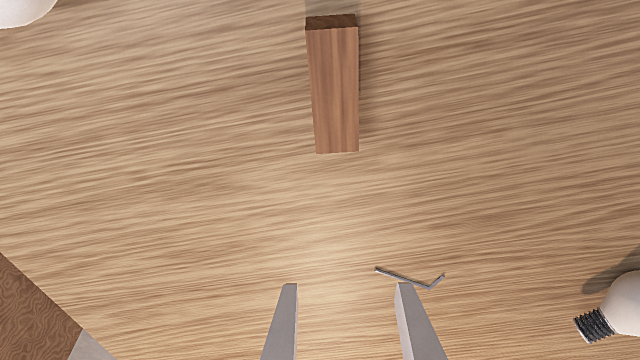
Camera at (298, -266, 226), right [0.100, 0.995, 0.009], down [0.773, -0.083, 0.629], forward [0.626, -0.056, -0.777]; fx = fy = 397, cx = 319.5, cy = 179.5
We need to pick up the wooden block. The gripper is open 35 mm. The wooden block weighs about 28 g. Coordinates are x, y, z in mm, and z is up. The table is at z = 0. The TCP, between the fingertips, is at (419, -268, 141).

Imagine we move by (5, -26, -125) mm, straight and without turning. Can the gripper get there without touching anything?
No

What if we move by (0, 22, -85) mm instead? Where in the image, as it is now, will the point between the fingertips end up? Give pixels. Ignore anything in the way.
(379, 149)

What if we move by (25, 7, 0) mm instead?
(367, 328)

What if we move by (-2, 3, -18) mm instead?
(351, 247)

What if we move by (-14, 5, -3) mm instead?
(358, 258)
